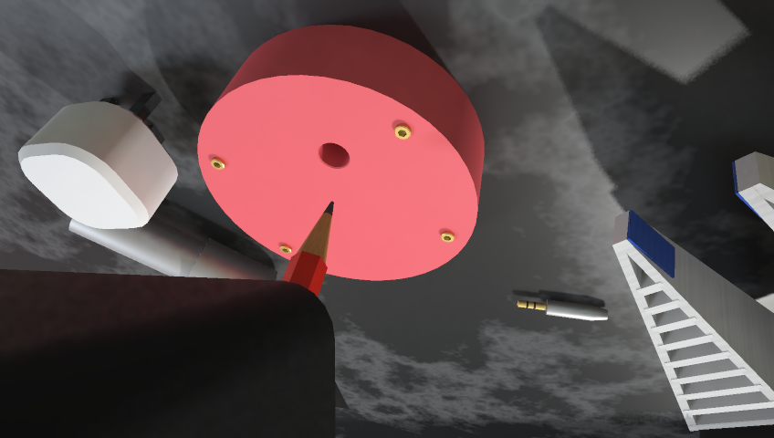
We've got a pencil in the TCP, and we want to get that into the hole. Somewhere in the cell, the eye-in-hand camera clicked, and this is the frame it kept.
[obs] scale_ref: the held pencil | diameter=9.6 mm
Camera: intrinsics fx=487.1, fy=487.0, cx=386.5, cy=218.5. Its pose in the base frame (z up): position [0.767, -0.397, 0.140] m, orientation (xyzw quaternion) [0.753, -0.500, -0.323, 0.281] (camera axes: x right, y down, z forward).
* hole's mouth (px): [333, 156]
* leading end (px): [332, 202]
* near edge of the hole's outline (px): [337, 145]
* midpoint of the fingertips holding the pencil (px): [284, 348]
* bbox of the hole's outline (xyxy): [318, 143, 349, 167]
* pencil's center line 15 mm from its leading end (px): [316, 243]
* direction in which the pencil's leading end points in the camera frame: [0.20, -0.75, 0.63]
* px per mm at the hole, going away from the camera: 2.2
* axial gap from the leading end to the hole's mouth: 24.4 mm
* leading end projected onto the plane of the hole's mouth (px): [353, 145]
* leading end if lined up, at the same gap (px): [310, 211]

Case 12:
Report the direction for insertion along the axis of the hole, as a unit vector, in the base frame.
[0.00, 0.00, -1.00]

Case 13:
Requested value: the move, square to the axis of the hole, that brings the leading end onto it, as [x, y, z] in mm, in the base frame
[-7.4, 5.1, 0.0]

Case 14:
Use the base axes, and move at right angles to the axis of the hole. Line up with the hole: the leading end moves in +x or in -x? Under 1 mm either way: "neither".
-x

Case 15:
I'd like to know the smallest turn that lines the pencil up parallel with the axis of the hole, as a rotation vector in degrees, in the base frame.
[0, 0, 0]

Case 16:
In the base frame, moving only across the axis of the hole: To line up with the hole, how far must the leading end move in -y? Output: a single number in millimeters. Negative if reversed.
-5.1

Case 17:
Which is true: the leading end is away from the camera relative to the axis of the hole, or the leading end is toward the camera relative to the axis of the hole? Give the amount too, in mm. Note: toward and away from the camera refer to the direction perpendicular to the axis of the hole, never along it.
7.6 mm toward
